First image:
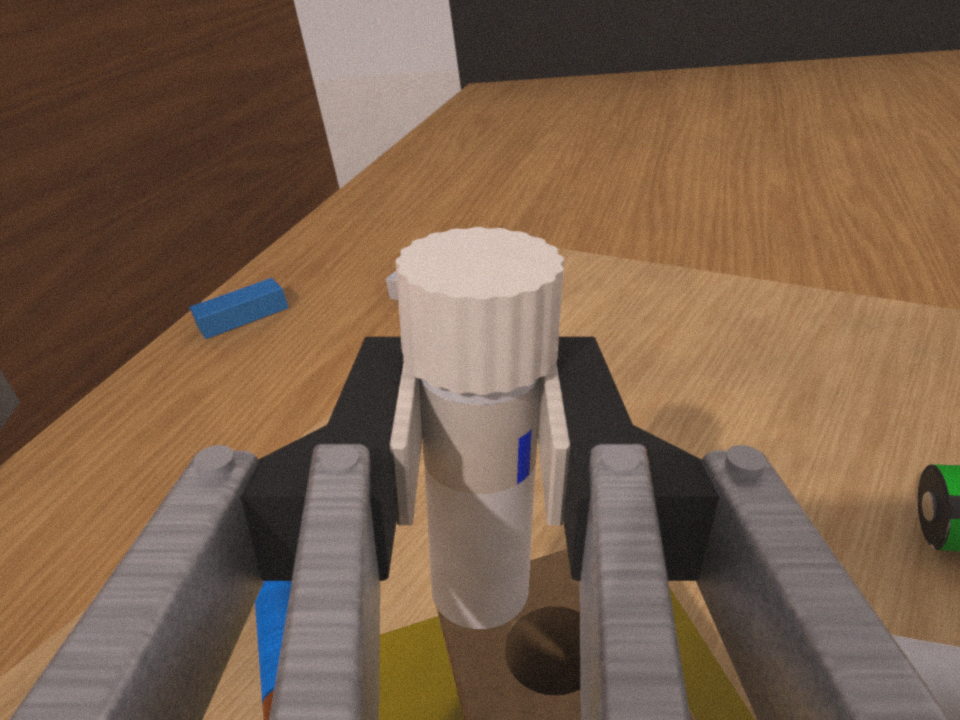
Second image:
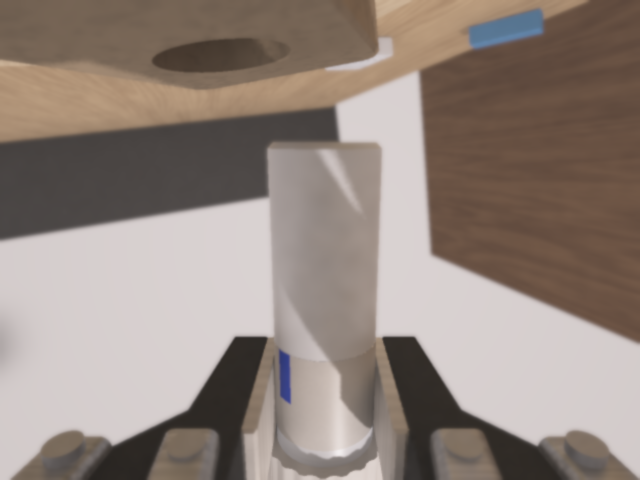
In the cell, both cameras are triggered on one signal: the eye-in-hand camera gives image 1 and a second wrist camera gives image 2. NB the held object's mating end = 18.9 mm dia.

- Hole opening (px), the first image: (554, 648)
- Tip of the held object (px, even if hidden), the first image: (480, 590)
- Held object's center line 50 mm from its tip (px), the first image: (480, 380)
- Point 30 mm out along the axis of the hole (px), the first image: (542, 545)
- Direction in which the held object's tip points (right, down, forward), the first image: [0.00, 0.84, 0.54]
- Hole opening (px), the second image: (223, 57)
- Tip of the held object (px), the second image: (324, 142)
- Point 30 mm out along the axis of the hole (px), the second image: (257, 252)
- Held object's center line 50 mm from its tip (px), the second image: (324, 404)
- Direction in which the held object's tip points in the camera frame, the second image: [0.00, -0.97, -0.24]
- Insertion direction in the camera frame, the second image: [-0.13, -0.96, -0.24]
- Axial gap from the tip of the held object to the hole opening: 13.8 mm
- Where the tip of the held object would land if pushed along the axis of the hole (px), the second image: (313, 52)
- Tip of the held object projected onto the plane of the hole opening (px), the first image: (488, 633)
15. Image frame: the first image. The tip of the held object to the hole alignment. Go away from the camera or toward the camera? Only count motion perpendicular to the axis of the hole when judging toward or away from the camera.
Toward
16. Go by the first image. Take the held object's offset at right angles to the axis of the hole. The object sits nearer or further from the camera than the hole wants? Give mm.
Further, 5.6 mm.
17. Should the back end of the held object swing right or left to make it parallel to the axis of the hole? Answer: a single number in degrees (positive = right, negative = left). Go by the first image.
-7
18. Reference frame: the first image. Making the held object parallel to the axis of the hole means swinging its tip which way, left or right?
Right
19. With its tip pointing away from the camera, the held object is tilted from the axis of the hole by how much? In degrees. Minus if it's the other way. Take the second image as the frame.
-1
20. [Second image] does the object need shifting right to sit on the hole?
no
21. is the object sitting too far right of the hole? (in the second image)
yes
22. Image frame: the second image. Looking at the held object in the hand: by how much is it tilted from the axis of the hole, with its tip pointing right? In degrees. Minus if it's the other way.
7
